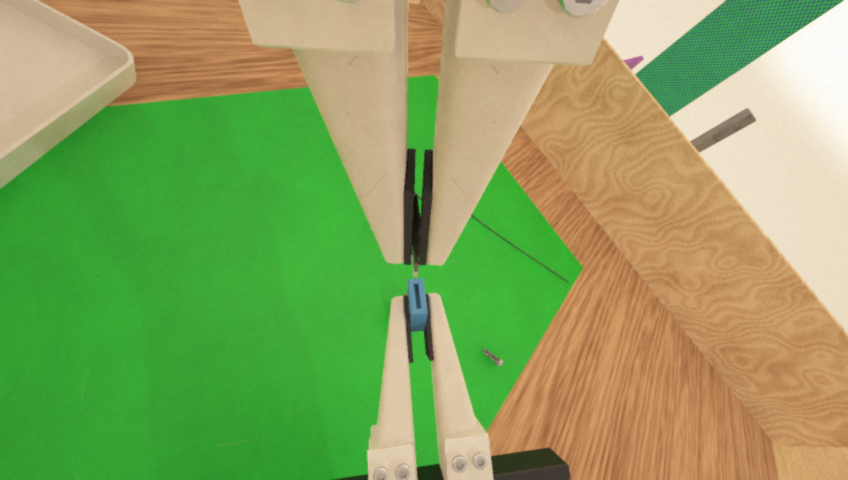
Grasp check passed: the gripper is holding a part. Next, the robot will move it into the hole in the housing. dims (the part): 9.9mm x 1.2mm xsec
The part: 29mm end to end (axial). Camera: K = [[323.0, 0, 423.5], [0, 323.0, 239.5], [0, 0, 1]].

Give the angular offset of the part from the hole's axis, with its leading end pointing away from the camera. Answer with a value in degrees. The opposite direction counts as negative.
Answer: 2.8
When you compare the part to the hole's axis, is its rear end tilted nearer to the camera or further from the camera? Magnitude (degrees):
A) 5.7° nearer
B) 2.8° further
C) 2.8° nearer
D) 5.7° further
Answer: C
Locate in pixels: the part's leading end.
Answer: (413,262)
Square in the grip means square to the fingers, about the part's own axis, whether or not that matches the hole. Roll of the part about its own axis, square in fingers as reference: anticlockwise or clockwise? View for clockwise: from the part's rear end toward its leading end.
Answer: anticlockwise
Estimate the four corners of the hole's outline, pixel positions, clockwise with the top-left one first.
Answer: (414,283), (418,283), (421,307), (416,308)
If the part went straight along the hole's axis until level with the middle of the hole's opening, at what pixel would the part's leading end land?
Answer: (411,297)
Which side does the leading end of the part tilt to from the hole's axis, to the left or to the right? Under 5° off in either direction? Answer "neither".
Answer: neither
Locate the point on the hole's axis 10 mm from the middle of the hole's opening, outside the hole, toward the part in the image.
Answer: (418,285)
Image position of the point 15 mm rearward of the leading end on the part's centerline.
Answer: (415,239)
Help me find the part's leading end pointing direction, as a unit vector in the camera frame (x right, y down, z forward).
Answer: [-0.06, 0.48, 0.87]
